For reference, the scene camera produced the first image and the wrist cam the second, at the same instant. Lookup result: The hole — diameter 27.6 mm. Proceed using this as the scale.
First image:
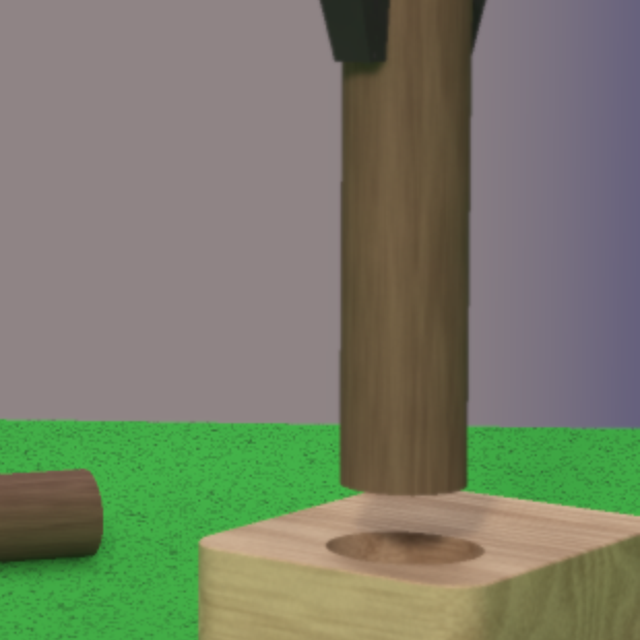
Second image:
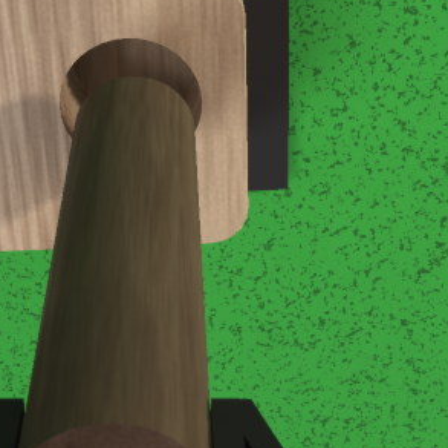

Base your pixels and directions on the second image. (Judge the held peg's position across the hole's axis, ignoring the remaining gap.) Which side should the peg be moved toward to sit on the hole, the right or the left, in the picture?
left

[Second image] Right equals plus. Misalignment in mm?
1.1 mm
